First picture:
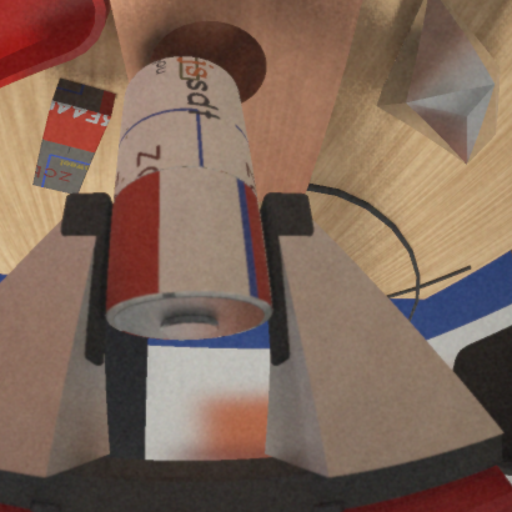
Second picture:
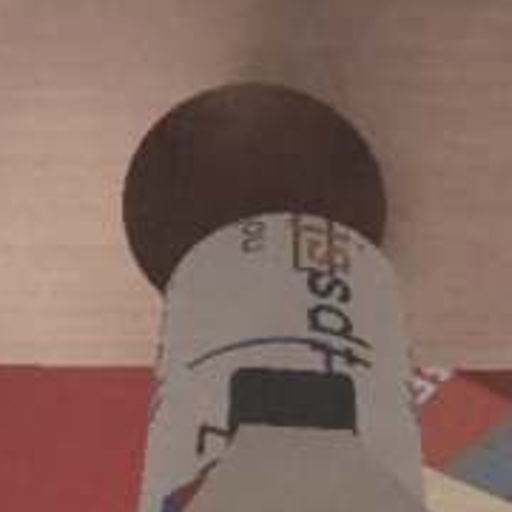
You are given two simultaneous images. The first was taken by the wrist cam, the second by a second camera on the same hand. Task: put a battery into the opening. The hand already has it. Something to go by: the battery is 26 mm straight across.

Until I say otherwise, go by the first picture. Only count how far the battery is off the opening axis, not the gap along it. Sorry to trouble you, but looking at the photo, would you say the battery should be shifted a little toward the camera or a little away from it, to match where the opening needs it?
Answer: toward
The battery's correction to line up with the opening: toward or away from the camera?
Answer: Toward
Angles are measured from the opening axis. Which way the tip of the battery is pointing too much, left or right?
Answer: It points too much to the left.
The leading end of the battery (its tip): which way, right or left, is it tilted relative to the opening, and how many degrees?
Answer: Left, 2°
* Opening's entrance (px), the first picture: [208, 70]
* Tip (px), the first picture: [181, 102]
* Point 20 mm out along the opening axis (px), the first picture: [211, 130]
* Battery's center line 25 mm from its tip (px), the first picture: [184, 190]
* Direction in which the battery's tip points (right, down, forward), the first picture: [-0.03, -0.89, 0.45]
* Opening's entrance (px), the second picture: [254, 227]
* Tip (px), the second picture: [284, 328]
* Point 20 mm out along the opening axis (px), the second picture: [253, 370]
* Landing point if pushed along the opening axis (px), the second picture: [283, 279]
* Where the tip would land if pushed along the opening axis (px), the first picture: [182, 81]
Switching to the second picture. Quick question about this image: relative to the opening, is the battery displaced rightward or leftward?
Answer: It's displaced rightward.
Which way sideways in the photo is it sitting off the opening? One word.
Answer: right
